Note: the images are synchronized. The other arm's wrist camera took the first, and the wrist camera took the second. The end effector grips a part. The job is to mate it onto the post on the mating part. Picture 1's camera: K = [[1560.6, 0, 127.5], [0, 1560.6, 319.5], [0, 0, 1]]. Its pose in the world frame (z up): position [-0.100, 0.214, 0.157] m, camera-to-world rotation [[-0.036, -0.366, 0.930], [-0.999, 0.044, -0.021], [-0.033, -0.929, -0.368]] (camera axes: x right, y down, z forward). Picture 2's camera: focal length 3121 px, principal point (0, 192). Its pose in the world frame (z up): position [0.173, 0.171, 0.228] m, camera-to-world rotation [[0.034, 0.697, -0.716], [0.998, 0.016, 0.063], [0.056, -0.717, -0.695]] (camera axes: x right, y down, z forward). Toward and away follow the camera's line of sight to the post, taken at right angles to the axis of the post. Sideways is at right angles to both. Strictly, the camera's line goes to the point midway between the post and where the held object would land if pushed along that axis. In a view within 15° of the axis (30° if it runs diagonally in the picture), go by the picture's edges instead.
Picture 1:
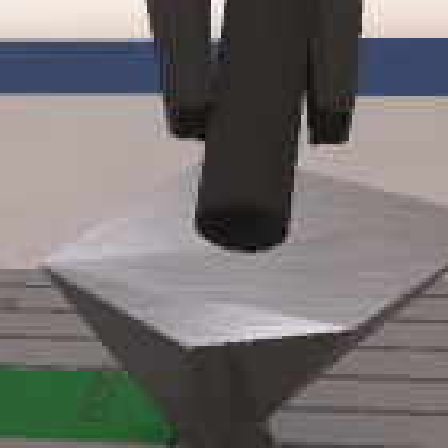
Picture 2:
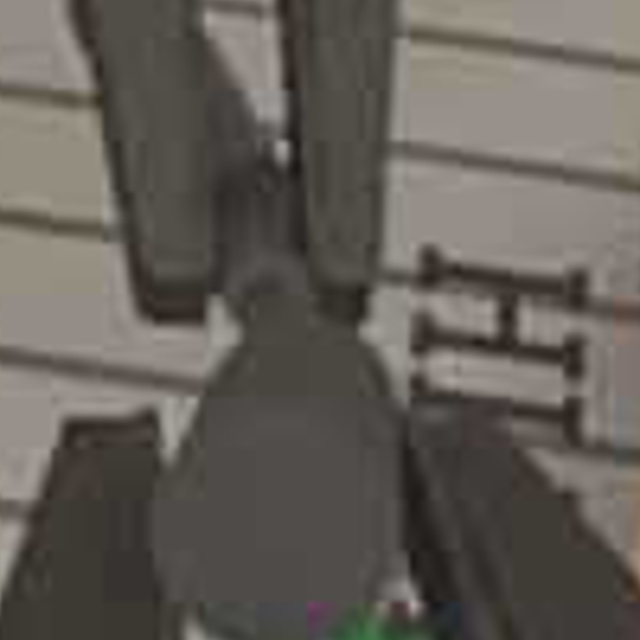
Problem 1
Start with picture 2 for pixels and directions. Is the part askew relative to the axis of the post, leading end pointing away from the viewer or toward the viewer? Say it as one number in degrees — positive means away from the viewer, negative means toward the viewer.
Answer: 15

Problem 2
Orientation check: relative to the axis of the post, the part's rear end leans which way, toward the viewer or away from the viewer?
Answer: Toward

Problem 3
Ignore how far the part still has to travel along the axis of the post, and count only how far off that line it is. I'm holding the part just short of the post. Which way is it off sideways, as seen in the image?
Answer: Left.

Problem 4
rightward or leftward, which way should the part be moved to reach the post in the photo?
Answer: rightward

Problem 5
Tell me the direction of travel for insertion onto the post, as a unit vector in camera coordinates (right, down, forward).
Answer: [-0.06, -0.26, 0.97]

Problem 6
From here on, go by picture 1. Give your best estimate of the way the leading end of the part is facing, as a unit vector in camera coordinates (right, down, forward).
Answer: [-0.14, 0.88, -0.46]

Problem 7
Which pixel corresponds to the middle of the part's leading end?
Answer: (241, 229)

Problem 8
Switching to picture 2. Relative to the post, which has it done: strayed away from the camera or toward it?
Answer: toward

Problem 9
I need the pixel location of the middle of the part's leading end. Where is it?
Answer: (302, 411)

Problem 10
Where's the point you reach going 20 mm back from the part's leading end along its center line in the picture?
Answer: (291, 463)

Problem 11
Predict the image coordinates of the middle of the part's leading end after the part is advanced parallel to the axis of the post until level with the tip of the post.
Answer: (261, 323)

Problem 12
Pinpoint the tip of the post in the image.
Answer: (294, 350)

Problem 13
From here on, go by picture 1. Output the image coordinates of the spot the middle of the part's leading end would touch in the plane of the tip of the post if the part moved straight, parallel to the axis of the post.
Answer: (256, 344)

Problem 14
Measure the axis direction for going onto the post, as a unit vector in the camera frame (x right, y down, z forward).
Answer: [0.05, 0.78, -0.63]

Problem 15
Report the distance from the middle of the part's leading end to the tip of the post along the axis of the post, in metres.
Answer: 0.0161

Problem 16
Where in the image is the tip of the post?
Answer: (235, 355)

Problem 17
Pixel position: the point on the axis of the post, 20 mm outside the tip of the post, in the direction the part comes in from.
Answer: (219, 213)

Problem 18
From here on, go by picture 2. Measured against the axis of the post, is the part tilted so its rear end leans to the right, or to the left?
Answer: Left

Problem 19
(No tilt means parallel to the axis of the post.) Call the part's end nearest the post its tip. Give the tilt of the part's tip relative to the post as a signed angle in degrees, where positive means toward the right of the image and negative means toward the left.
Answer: +4°

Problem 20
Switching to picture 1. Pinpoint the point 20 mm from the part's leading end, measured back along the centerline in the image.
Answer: (259, 81)

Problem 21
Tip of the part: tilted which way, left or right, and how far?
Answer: 12° to the left

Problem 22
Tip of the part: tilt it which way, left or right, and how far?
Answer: 12° to the right
